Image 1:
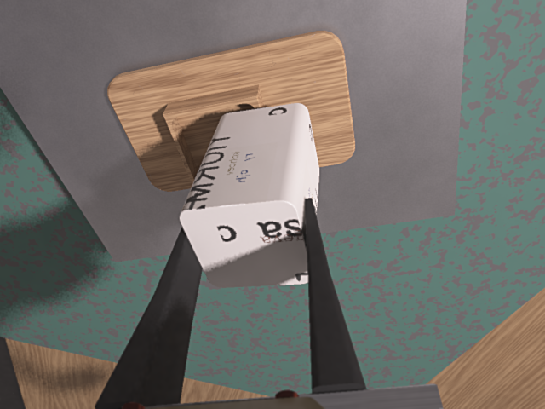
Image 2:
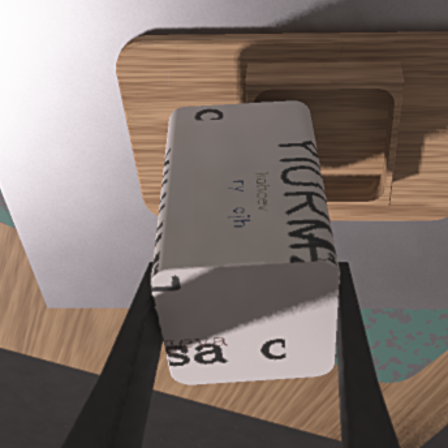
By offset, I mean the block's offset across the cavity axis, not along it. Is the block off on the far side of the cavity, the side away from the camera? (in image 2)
Yes

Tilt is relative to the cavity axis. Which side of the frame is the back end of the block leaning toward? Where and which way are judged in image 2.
Right

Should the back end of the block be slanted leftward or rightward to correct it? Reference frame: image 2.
It should be slanted leftward.

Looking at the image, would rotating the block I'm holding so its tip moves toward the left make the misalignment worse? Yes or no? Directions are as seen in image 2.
Yes

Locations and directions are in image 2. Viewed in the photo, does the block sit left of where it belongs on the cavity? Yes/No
Yes

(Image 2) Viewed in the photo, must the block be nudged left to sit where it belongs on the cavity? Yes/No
No

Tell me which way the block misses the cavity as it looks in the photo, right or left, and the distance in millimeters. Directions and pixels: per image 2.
Left, 24.0 millimeters
